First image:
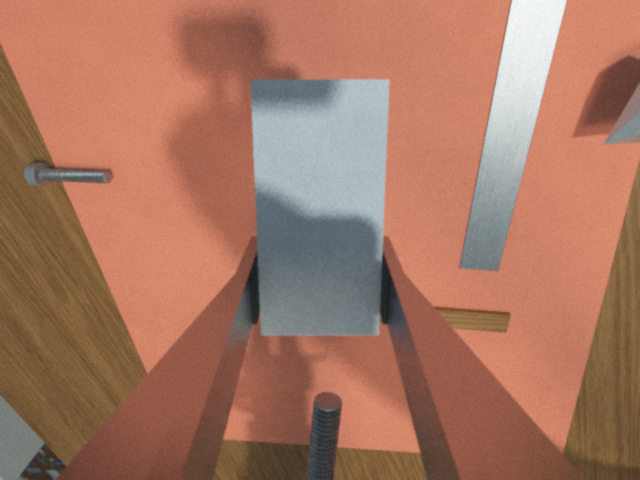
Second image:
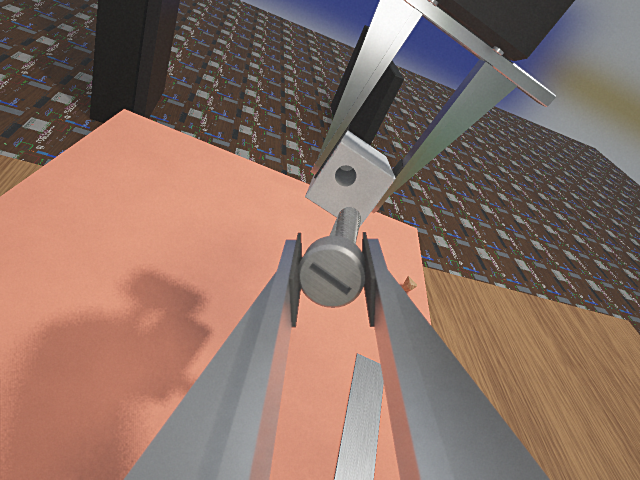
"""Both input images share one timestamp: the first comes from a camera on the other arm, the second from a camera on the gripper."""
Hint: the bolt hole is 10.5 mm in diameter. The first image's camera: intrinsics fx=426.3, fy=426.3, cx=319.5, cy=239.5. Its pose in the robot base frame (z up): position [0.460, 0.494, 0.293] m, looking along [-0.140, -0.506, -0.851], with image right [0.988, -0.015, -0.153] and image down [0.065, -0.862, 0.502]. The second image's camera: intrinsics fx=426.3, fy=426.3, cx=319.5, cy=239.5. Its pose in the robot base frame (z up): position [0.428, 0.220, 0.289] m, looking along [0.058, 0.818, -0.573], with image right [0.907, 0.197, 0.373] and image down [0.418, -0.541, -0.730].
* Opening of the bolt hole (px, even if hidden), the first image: (303, 316)
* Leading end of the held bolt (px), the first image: (328, 400)
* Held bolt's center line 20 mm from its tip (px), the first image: (323, 448)
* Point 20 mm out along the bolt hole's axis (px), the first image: (304, 375)
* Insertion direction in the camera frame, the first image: [0.00, -0.96, -0.27]
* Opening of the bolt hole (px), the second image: (345, 175)
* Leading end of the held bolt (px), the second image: (349, 217)
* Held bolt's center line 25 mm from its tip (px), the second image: (343, 235)
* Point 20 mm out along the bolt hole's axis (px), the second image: (344, 185)
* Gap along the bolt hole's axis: 34.6 mm
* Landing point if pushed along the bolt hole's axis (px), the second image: (350, 197)
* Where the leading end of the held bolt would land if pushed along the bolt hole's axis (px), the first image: (328, 305)

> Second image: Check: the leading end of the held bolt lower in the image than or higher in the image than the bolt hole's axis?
Lower

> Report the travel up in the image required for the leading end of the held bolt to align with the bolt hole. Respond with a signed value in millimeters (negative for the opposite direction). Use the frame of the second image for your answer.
10.6

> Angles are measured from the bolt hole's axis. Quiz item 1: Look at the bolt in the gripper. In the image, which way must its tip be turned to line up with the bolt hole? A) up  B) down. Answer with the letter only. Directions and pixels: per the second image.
A

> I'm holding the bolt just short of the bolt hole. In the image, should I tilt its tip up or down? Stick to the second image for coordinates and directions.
Up

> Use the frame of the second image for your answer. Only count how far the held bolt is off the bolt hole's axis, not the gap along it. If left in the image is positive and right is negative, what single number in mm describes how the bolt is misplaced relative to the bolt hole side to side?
-2.4 mm

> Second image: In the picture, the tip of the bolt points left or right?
right

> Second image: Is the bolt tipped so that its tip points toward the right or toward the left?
Its tip points toward the right.

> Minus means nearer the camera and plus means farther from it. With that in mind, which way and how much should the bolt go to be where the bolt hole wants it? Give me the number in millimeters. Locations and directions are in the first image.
-7.5 mm

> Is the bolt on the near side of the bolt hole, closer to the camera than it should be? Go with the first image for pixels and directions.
No
